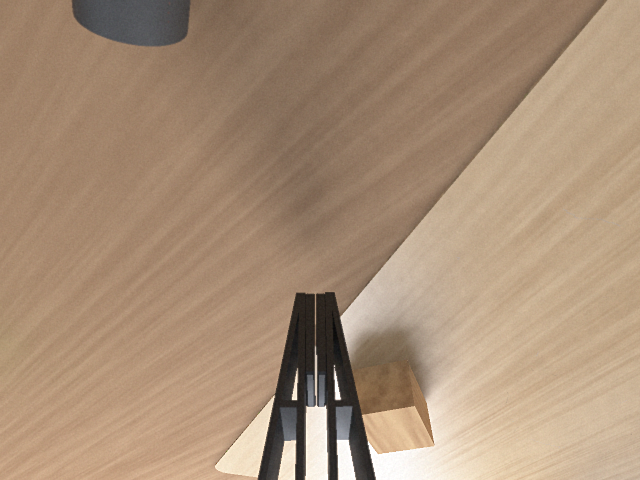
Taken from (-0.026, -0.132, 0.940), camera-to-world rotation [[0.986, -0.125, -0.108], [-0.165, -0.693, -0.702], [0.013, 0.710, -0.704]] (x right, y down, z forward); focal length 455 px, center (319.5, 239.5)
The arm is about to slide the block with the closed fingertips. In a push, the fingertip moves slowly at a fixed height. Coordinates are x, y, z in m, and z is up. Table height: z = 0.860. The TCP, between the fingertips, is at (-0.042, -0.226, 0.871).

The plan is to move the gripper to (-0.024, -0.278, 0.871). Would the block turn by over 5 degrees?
Yes.

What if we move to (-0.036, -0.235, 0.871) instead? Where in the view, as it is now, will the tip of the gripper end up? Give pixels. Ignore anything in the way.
(343, 328)

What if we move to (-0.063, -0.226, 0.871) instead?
(237, 320)

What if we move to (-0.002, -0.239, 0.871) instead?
(472, 323)
